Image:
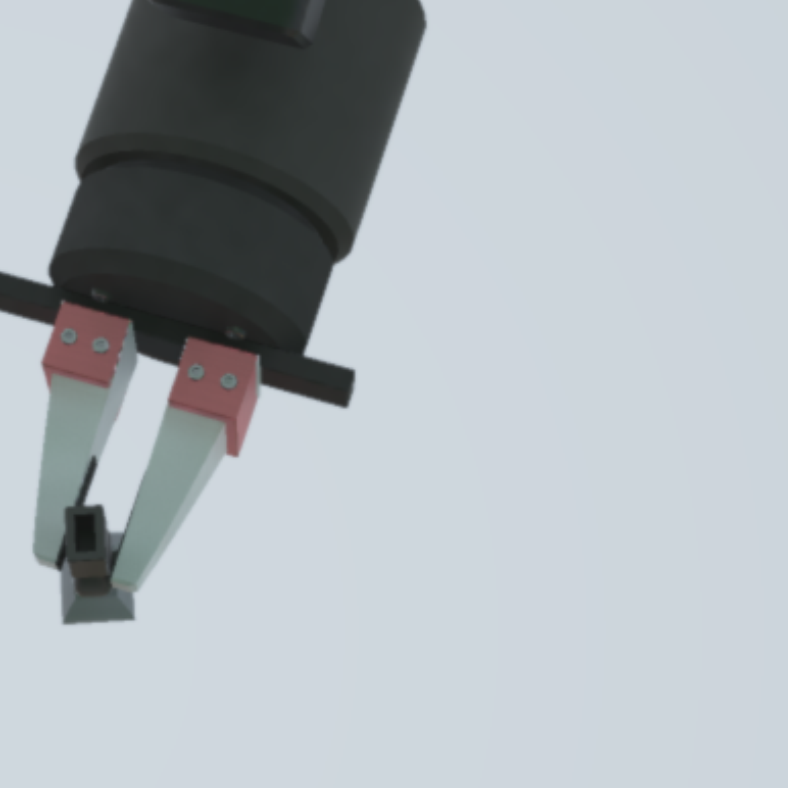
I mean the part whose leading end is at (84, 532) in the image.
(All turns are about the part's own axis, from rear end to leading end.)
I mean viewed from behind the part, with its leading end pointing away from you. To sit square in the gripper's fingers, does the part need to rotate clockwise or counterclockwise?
counterclockwise

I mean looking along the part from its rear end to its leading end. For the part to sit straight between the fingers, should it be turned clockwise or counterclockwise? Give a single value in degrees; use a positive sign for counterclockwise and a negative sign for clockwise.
21.4
